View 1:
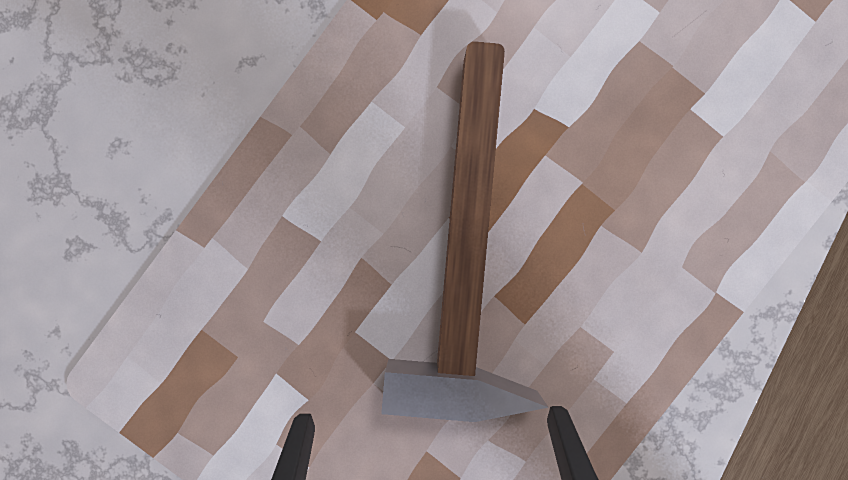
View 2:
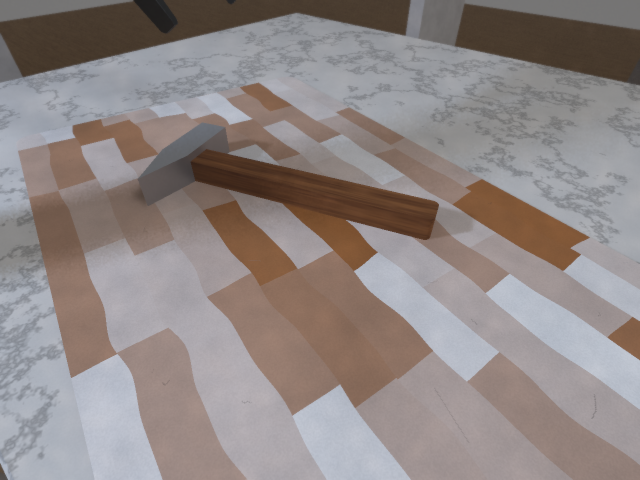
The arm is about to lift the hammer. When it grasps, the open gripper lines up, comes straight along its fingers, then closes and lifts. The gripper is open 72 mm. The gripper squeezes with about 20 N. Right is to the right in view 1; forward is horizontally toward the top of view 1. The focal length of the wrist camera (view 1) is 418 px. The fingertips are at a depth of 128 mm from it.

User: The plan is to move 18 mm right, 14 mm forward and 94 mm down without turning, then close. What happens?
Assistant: It's held firmly, and lifts cleanly.

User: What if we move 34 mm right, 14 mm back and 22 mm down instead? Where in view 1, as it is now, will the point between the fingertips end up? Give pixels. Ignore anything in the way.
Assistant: (525, 428)

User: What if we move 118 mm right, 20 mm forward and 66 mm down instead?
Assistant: (685, 310)

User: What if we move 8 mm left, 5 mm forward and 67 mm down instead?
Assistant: (411, 339)

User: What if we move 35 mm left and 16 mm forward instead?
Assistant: (315, 364)

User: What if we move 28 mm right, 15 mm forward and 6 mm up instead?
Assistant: (526, 375)

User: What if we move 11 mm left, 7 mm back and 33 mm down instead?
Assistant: (399, 396)

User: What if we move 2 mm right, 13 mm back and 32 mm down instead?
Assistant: (434, 412)

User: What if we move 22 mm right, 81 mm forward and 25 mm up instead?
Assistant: (524, 129)
